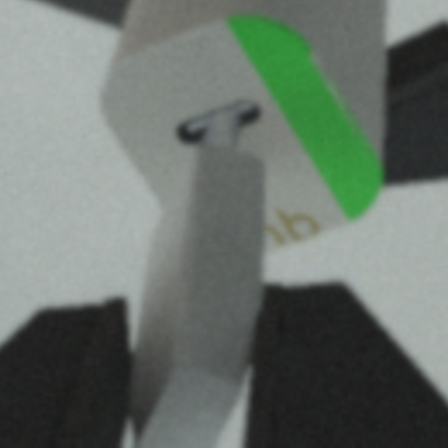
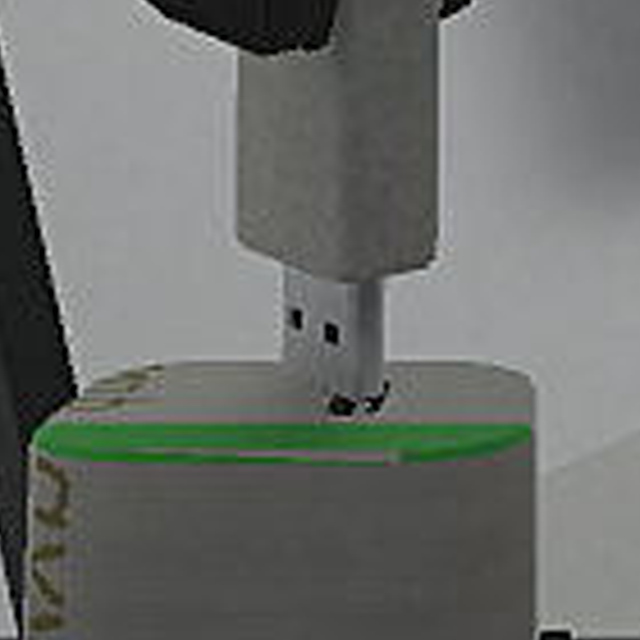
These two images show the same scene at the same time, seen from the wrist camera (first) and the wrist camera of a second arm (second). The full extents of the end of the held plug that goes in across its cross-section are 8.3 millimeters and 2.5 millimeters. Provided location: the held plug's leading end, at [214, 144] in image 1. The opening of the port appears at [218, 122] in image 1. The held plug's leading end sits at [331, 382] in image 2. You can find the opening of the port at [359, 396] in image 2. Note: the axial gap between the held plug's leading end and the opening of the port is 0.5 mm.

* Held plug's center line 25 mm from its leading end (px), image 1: [191, 381]
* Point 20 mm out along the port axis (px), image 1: [178, 308]
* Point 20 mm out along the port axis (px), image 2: [365, 25]
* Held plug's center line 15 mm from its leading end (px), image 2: [335, 109]
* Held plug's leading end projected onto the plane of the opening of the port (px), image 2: [331, 391]
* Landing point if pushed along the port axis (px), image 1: [215, 140]
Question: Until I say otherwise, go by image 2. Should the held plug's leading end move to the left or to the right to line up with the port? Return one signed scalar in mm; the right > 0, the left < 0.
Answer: 1.5
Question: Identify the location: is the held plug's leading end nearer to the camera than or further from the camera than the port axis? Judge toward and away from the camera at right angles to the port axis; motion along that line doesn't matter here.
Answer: Further
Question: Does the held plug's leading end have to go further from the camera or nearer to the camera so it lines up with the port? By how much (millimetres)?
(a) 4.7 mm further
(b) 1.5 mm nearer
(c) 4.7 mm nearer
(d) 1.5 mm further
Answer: b
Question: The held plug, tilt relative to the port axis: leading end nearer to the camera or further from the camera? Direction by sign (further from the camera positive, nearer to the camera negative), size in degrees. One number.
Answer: 6
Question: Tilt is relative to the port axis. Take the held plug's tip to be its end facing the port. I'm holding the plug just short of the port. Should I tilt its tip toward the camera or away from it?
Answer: Toward the camera.
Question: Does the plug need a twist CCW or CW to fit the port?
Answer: It needs a 40° twist CW.
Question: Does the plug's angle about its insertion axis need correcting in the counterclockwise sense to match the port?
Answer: No.
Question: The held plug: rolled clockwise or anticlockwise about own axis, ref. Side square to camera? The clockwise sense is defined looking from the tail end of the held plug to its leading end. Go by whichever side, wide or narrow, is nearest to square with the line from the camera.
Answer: Anticlockwise
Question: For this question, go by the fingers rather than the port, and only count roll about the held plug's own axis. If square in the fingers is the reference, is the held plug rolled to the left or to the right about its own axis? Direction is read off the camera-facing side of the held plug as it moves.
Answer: Left
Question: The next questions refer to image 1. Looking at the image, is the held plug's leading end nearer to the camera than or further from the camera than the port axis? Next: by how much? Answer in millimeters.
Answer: Further, 2.1 mm
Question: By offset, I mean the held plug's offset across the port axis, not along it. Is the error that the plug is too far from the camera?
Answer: Yes
